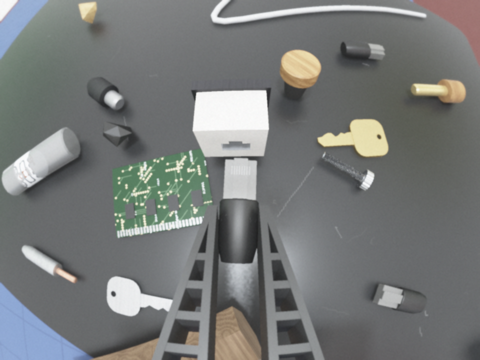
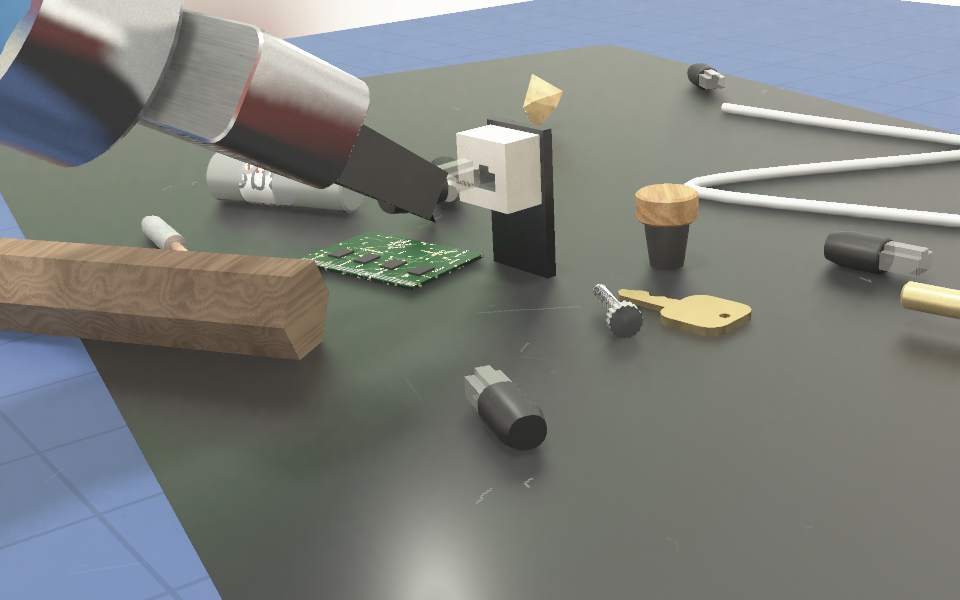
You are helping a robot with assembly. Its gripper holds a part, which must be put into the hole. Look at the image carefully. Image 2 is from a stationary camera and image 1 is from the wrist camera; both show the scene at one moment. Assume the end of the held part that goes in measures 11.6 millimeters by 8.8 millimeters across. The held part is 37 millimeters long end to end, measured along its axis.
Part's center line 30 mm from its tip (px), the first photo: (237, 241)
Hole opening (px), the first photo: (236, 146)
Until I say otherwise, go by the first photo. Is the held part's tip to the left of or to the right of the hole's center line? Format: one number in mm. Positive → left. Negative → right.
-2.0
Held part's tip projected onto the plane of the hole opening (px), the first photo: (240, 142)
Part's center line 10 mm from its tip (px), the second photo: (448, 180)
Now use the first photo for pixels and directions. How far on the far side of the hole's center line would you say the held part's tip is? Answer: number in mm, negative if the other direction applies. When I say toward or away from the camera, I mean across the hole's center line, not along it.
-4.8
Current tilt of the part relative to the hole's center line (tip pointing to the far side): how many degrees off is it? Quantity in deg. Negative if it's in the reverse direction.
-2.0
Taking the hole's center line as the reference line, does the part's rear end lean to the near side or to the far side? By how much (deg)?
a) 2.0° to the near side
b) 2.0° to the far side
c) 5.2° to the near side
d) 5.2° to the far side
b
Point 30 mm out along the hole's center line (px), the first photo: (235, 219)
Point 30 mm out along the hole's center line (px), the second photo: (421, 198)
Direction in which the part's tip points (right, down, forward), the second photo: [0.78, -0.29, 0.56]
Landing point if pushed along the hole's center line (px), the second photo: (487, 168)
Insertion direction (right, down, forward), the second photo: [0.75, -0.27, 0.60]
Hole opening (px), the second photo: (484, 180)
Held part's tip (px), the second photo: (469, 173)
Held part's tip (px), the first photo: (241, 162)
